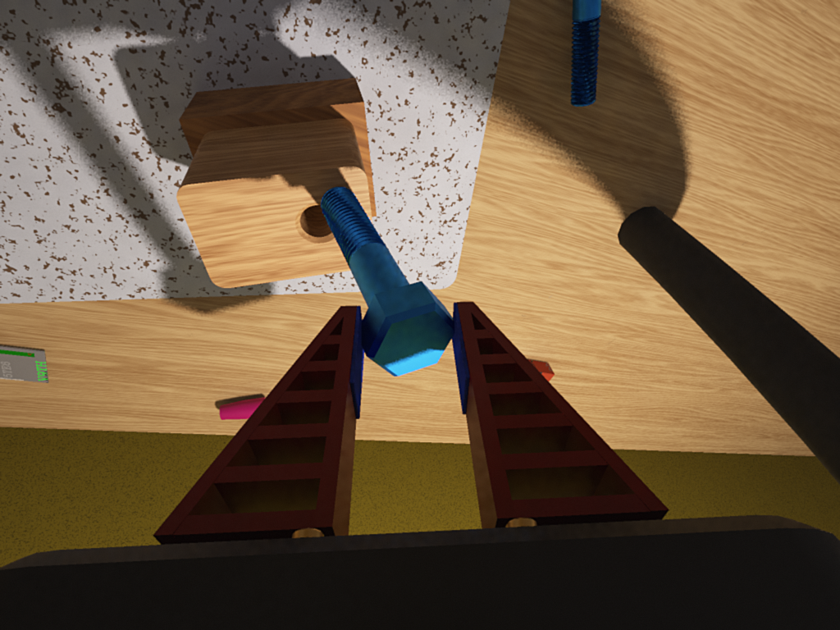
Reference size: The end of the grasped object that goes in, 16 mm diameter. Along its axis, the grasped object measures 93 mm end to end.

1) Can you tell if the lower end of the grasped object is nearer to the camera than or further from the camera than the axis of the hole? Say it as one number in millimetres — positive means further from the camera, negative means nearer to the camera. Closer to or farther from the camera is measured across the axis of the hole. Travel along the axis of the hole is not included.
-10
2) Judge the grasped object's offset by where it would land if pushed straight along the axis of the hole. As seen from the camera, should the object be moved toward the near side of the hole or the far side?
far
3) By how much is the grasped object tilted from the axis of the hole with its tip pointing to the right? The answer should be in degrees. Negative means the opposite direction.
-10
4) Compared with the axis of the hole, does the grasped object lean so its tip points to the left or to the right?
Left
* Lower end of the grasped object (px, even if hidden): (338, 202)
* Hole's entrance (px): (318, 223)
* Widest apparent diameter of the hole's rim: 37 px
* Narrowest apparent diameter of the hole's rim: 32 px
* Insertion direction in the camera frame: [-0.20, -0.64, 0.74]
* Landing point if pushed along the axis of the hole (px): (338, 201)
